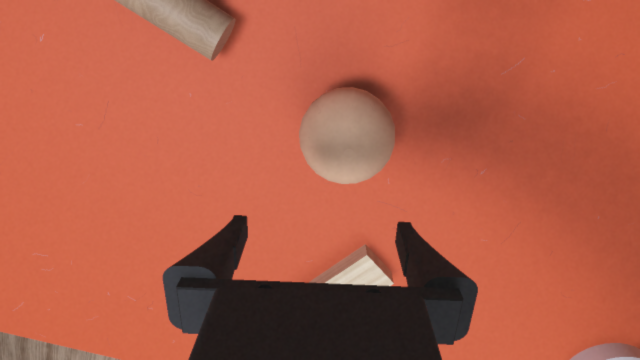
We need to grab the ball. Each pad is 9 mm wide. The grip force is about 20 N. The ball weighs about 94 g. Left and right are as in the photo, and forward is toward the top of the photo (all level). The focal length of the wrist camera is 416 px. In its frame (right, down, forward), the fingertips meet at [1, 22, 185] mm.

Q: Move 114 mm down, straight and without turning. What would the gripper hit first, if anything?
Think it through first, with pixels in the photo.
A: Path of the gripper's tip: [321, 229] to [325, 143]
Height above the table: 153 mm to 39 mm
After 93 mm, a finger hits the ball at [377, 152].
Answer: The ball

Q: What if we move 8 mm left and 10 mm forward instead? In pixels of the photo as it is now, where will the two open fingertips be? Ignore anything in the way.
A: [227, 206] and [378, 212]

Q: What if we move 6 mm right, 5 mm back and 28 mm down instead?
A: [269, 206] and [399, 211]
